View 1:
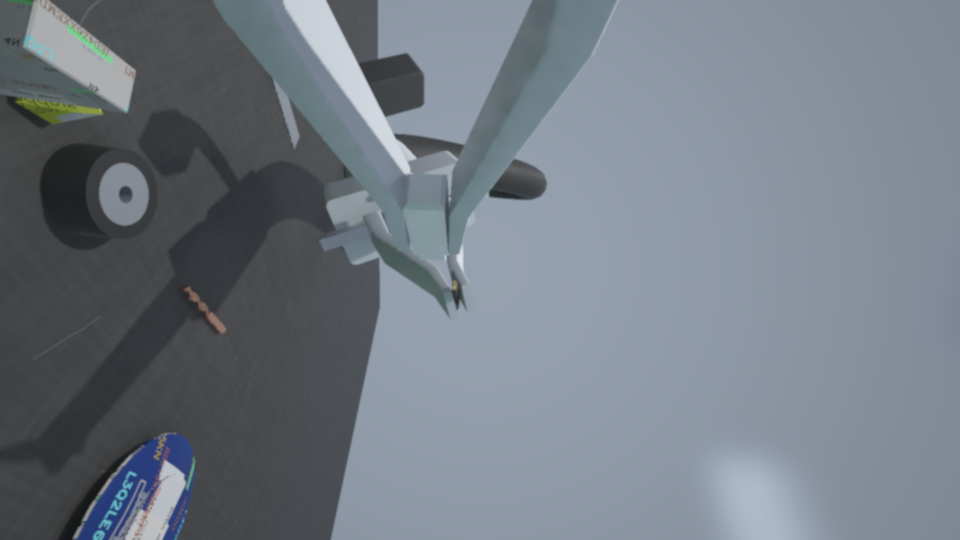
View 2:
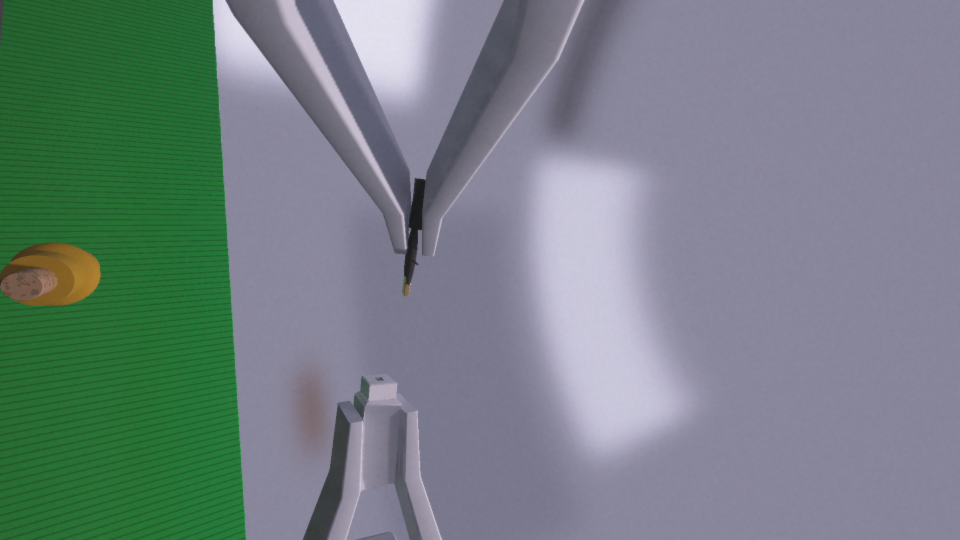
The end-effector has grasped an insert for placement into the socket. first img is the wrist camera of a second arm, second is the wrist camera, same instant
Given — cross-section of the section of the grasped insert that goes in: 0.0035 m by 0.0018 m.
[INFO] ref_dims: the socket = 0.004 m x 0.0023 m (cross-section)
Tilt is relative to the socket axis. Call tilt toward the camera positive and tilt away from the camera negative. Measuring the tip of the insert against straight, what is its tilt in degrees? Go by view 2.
-11.1°
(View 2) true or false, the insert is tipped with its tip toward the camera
false
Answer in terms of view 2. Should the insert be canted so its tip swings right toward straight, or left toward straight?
Right
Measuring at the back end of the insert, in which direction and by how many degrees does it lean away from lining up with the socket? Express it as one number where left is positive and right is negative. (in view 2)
-2.8°
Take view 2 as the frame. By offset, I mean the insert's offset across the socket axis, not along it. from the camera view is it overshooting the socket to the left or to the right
to the right
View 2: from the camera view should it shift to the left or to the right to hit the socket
to the left
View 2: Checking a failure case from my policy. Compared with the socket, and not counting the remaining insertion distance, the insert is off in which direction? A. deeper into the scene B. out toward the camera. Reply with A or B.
A
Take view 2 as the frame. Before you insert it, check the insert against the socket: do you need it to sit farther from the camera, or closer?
Closer
